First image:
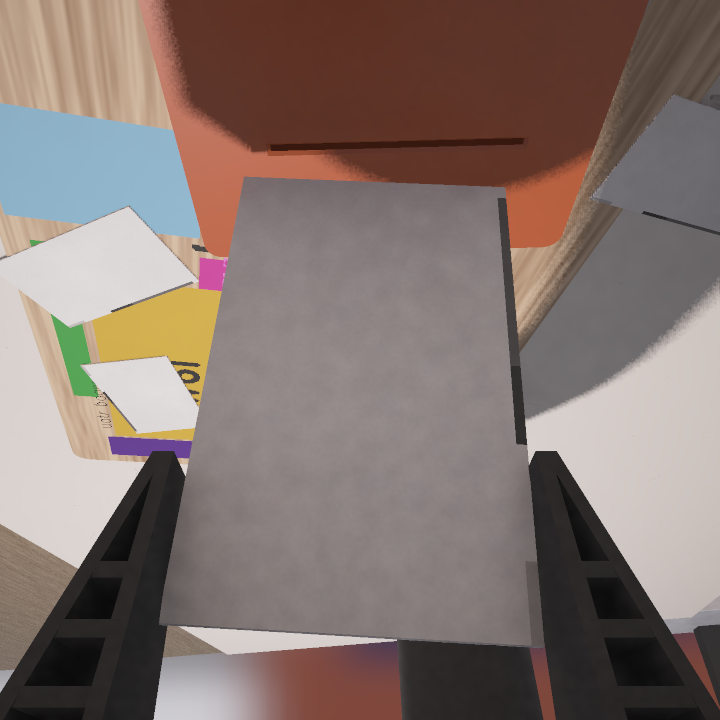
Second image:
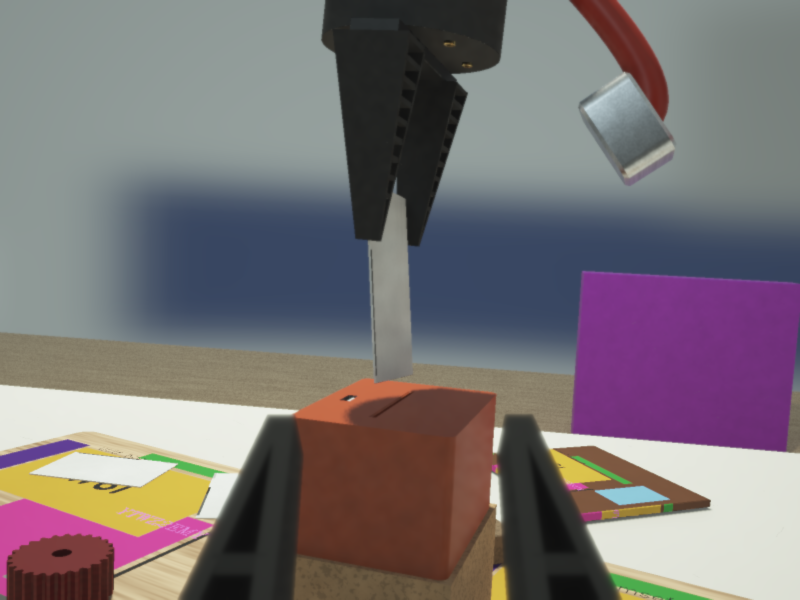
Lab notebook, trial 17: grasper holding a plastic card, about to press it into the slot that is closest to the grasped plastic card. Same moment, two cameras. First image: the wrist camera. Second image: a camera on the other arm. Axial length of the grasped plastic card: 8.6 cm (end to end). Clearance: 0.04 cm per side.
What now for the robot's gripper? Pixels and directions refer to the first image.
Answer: Swing the plastic card's rear end 7 deg to the right and 6 deg toward the viewer, pivoting on its leading end. Shift the plastic card 6.0 mm to the right and 0.8 mm toward the viewer. Then guide it straight in.
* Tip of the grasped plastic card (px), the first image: (373, 182)
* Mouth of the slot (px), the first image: (398, 146)
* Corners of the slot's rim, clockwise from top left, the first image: (273, 146), (521, 139), (520, 146), (274, 153)
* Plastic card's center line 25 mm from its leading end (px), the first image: (368, 280)
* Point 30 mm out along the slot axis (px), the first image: (412, 244)
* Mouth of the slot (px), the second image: (393, 403)
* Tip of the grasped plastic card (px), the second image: (394, 378)
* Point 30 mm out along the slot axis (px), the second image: (396, 336)
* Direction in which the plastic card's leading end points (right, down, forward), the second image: [0.04, 1.00, -0.04]
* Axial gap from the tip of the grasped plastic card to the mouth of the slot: 9.8 mm
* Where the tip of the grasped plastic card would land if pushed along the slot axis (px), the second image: (393, 400)
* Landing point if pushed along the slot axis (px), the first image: (371, 153)
